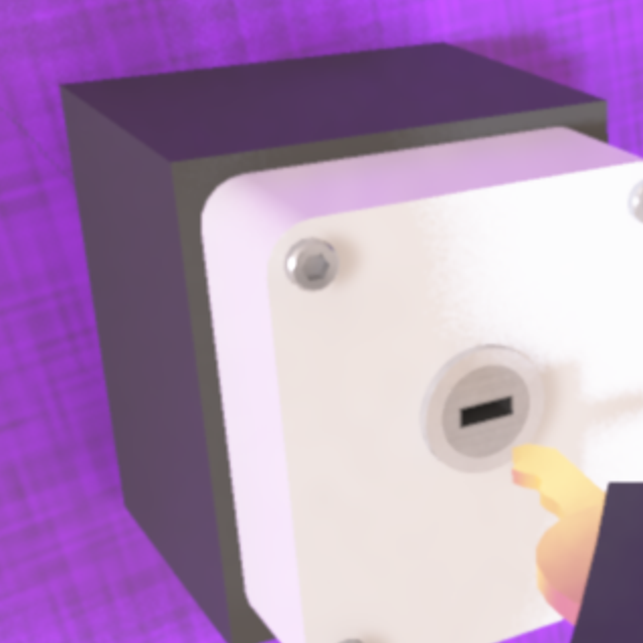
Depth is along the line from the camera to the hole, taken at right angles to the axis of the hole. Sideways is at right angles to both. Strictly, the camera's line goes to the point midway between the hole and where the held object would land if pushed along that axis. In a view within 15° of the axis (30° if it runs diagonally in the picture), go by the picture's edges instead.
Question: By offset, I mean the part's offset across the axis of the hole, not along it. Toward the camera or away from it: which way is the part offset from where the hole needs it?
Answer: Away

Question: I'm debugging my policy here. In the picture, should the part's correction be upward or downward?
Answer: Upward

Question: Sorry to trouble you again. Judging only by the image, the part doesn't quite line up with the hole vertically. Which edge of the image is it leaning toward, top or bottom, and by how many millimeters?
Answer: Bottom, 1.8 mm

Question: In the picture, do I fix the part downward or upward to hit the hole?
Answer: Fix it upward in the picture.

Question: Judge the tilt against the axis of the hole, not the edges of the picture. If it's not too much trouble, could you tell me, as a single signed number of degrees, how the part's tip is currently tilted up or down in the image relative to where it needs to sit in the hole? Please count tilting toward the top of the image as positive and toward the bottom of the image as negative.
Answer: +4°

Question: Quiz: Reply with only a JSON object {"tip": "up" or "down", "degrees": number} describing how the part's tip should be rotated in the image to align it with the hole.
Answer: {"tip": "down", "degrees": 4}

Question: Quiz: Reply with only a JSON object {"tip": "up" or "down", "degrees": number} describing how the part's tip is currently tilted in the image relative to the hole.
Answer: {"tip": "up", "degrees": 4}
